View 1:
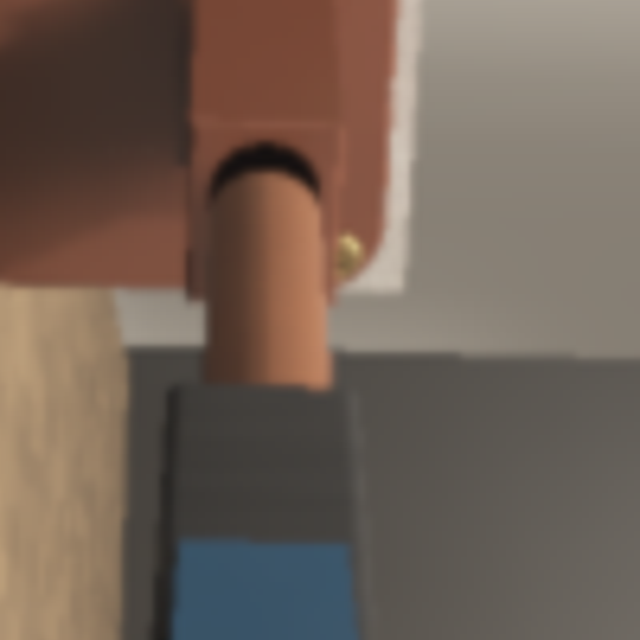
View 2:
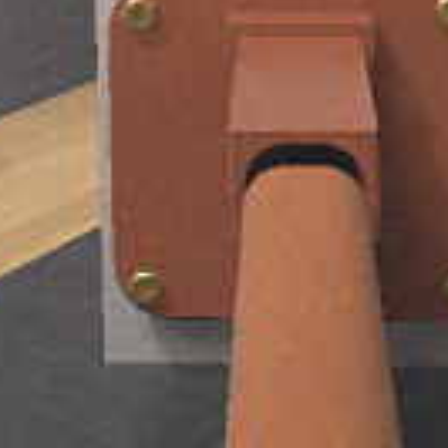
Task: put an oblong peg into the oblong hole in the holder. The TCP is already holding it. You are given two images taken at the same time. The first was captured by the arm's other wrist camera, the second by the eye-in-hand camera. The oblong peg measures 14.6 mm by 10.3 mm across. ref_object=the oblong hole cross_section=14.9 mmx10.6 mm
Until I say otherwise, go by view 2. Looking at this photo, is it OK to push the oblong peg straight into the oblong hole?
Yes. It's lined up and straight, so guide it straight in.
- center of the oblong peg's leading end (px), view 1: [263, 247]
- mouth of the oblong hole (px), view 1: [263, 216]
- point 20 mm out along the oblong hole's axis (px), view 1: [264, 302]
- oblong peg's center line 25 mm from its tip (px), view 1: [264, 363]
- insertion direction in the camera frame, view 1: [0.00, -0.47, 0.88]
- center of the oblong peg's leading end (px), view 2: [304, 210]
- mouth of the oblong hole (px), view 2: [304, 186]
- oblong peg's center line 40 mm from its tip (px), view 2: [310, 385]
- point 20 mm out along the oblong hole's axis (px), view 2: [306, 255]
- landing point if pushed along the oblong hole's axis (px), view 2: [304, 186]
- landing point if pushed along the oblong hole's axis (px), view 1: [263, 216]
